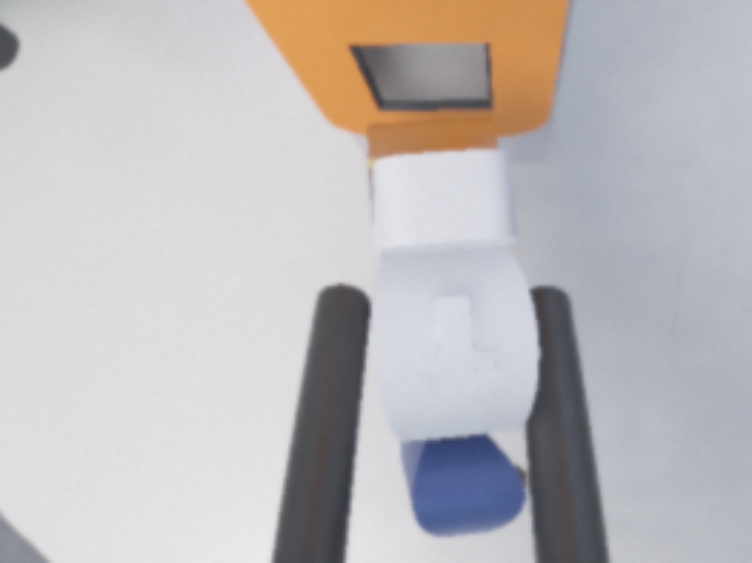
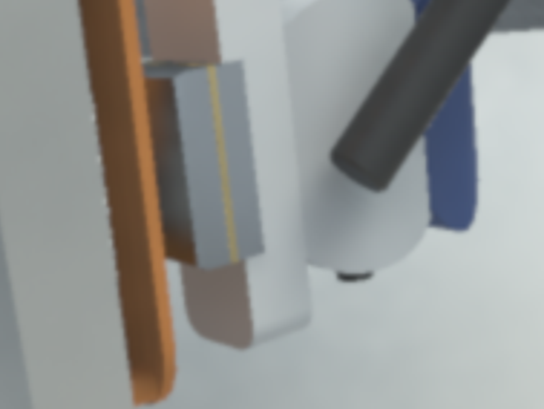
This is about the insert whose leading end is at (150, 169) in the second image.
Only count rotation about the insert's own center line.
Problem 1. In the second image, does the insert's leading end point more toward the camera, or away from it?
Toward
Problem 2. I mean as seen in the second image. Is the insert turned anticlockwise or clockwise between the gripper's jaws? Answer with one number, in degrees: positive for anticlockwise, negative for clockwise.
+5
